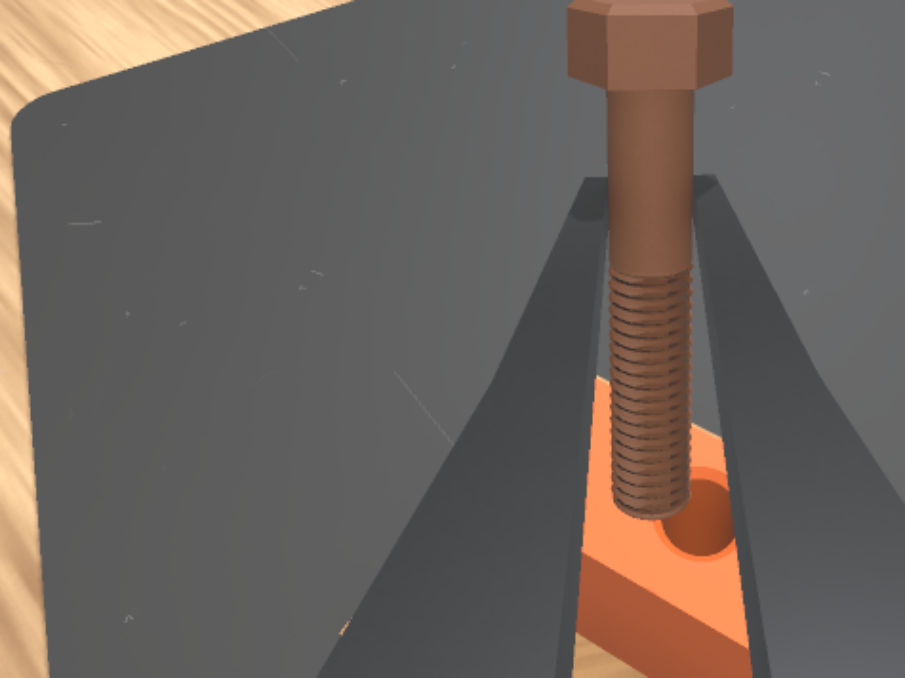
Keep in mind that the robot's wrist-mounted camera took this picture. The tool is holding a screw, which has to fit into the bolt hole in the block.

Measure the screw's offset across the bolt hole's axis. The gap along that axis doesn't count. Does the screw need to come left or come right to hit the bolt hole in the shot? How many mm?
Right, 8 mm
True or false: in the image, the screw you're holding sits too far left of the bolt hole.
True
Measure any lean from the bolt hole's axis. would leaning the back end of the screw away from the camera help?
no
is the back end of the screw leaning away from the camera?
yes
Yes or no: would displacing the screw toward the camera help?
No
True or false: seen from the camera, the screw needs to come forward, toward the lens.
False
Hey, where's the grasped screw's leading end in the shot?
(651, 497)
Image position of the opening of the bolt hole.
(700, 512)
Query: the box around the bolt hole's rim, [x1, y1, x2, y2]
[661, 474, 740, 552]
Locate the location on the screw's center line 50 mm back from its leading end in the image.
(650, 175)
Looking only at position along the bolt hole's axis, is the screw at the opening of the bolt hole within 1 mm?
No
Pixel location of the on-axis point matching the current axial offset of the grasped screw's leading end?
(702, 466)
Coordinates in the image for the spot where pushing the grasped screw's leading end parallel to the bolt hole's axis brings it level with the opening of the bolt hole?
(652, 541)
